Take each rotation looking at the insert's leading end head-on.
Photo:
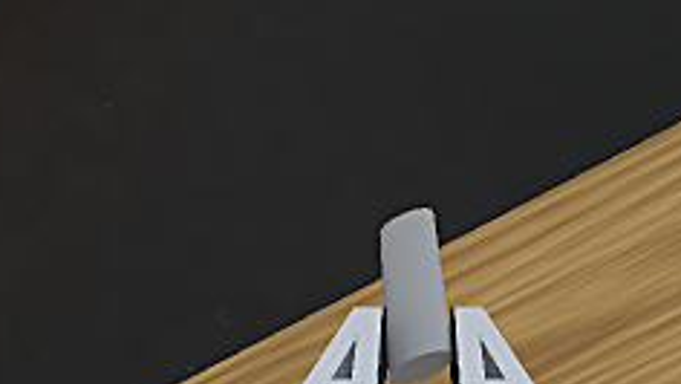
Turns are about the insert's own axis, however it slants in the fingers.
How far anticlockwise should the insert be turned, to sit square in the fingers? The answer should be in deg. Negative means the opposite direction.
+26
